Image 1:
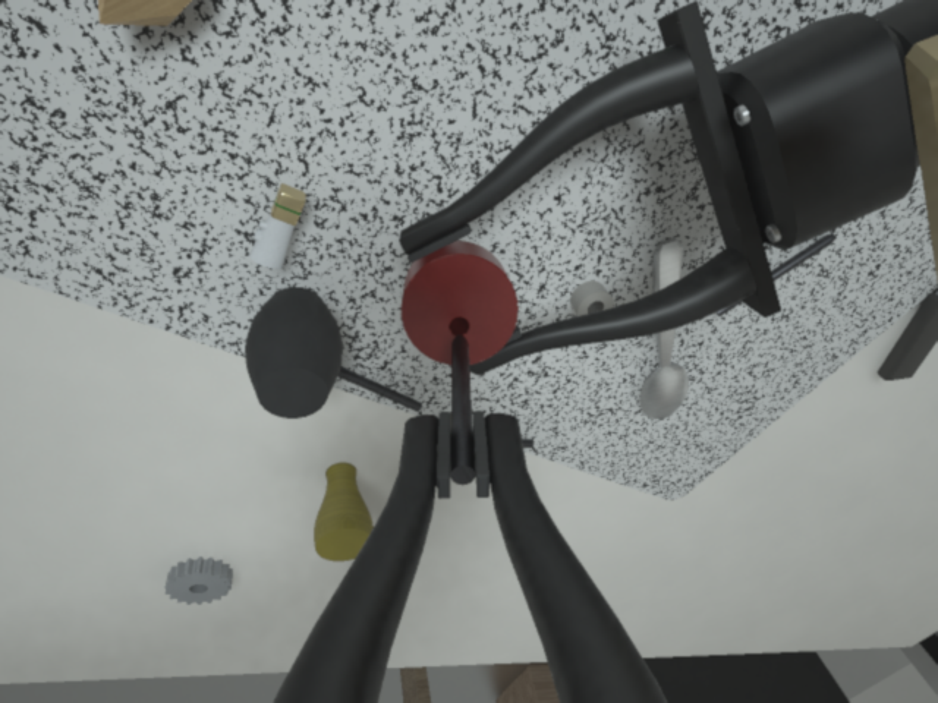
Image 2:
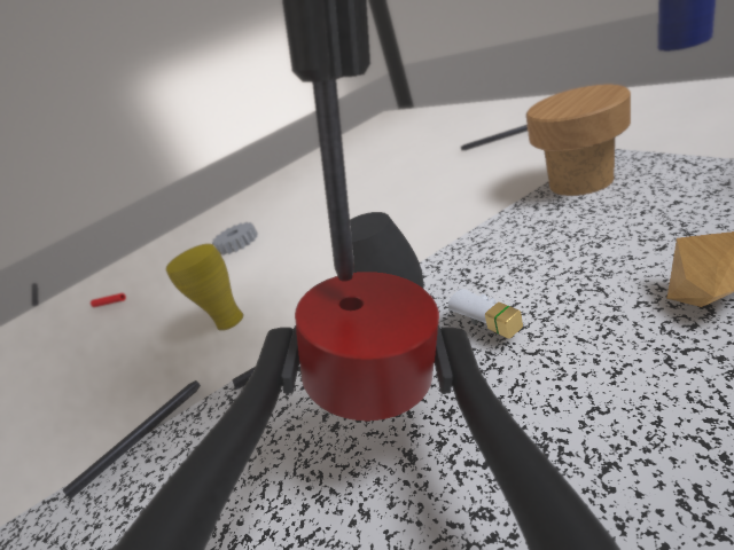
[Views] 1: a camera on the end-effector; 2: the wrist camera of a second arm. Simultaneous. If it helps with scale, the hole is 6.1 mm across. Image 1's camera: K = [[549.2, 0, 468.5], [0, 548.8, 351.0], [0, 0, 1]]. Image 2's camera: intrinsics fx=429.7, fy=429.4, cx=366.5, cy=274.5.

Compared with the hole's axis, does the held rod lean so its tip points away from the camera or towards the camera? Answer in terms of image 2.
Towards
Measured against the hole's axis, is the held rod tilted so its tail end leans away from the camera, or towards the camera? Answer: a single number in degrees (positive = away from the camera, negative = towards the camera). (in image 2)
5.2
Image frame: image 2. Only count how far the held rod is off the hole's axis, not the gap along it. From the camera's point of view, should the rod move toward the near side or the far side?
Toward the near side.
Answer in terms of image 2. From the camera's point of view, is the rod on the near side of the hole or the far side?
The far side.
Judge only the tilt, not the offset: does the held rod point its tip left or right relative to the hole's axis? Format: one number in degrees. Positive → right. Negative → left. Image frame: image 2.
3.9
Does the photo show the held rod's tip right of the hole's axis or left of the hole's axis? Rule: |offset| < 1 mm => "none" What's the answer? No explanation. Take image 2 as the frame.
Left
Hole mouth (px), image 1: (459, 326)
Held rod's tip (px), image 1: (459, 339)
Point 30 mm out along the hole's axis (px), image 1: (465, 366)
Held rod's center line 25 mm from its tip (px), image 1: (460, 384)
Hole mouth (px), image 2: (351, 302)
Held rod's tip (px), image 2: (345, 278)
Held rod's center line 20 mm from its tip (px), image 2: (337, 199)
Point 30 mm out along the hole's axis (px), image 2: (348, 190)
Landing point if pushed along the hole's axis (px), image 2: (346, 301)
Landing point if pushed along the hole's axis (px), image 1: (458, 331)
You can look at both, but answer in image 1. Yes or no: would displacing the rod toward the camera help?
Yes
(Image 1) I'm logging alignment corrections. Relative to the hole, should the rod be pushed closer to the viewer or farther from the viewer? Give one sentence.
It should be pushed closer to the viewer.
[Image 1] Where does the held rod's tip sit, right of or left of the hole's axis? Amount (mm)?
0.4 mm left
